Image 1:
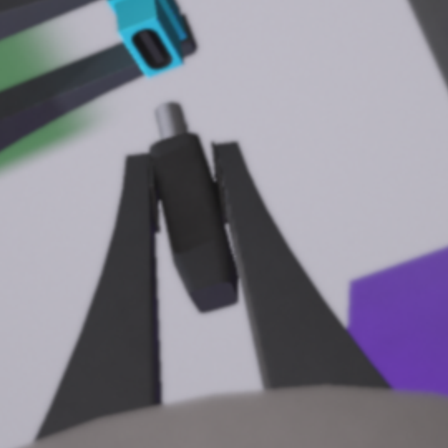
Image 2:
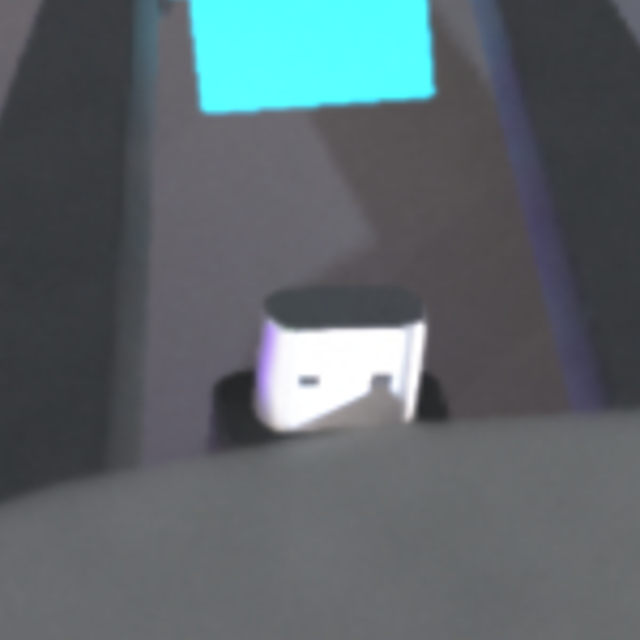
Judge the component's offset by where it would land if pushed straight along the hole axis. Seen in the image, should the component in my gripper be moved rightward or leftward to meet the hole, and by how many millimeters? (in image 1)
Leftward, 2.0 mm
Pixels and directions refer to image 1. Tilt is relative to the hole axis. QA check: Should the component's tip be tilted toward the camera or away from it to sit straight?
The tip should be tilted 10° away from the camera.
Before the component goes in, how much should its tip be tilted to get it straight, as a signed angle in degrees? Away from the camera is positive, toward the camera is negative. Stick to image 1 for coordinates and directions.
+10°
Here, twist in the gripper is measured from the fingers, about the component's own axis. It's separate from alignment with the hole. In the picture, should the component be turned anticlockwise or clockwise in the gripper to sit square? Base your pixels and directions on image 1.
clockwise
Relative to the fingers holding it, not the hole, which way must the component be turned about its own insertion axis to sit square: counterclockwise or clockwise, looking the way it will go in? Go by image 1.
Clockwise
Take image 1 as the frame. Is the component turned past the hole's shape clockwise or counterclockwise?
clockwise
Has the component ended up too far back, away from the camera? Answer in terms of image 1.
No
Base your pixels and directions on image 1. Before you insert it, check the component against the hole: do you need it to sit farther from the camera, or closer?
Farther
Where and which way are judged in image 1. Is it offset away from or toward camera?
Toward
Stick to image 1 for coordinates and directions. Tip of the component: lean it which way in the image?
Right
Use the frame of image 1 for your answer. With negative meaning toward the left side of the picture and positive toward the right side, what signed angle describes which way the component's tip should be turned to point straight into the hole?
+4°
